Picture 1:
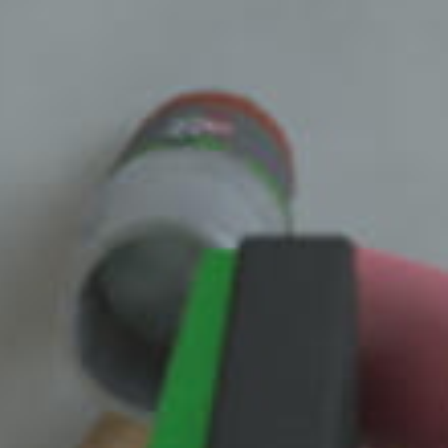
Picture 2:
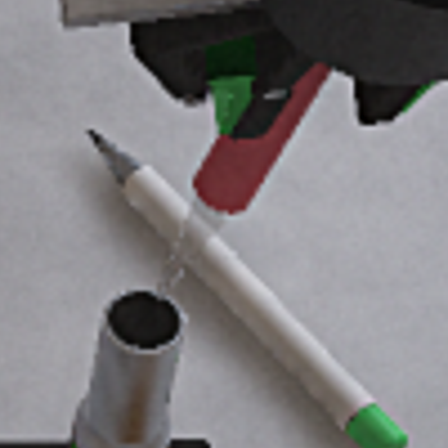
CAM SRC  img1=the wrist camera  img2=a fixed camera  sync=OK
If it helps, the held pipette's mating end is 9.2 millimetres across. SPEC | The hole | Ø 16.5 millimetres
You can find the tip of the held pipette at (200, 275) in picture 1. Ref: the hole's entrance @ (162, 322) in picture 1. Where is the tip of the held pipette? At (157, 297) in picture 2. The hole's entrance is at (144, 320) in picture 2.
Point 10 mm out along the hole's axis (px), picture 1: (156, 341)
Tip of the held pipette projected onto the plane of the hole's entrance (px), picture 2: (156, 302)
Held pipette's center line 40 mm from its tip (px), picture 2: (230, 176)

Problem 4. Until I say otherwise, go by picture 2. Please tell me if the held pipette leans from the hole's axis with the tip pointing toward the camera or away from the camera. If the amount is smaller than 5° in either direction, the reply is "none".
Toward

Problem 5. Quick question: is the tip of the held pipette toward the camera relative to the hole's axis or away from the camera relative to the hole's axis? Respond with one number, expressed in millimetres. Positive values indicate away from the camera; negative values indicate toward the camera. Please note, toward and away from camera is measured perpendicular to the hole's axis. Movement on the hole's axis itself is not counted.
6

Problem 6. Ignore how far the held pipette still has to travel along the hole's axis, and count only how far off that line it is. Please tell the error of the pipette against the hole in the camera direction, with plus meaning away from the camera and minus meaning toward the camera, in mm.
+6 mm
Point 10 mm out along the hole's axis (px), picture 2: (150, 292)
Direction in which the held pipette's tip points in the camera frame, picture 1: [-0.34, 0.05, 0.94]

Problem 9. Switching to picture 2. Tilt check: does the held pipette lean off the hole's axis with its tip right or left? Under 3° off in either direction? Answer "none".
Left

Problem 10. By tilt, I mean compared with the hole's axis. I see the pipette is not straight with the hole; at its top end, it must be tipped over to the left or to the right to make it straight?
It must be tipped to the left.
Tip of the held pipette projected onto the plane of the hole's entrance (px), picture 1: (201, 271)

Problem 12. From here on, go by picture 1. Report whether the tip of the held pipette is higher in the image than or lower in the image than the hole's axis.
Higher
